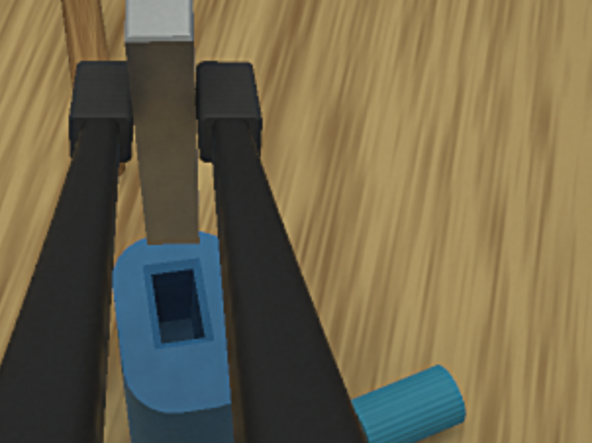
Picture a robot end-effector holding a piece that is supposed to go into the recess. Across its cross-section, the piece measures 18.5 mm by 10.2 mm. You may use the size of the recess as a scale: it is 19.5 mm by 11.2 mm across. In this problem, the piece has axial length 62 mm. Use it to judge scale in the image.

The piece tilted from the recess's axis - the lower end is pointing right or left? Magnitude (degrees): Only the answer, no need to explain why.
right, 2°
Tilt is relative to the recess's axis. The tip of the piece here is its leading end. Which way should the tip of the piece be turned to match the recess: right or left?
Left
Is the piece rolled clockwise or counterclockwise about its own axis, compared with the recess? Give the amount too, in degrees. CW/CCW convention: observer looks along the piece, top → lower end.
clockwise, 8°
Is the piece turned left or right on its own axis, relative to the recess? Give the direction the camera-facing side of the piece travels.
left
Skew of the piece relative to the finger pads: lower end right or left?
right
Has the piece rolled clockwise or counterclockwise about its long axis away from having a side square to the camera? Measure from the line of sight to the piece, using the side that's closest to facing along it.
clockwise
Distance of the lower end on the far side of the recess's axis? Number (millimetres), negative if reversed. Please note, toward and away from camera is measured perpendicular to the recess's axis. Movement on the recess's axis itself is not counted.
-9.2
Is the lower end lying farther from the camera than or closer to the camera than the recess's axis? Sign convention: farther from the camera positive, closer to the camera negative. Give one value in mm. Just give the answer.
-9.2
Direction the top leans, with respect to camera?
Away from the camera.
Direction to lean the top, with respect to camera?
Toward the camera.
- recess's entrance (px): [177, 302]
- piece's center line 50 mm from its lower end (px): [162, 43]
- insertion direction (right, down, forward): [-0.03, 0.52, 0.85]
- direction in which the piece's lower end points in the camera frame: [0.01, 0.56, 0.83]
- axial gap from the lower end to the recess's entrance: 69.4 mm
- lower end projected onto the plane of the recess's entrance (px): [172, 336]
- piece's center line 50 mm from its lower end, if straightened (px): [174, 54]
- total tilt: 3°
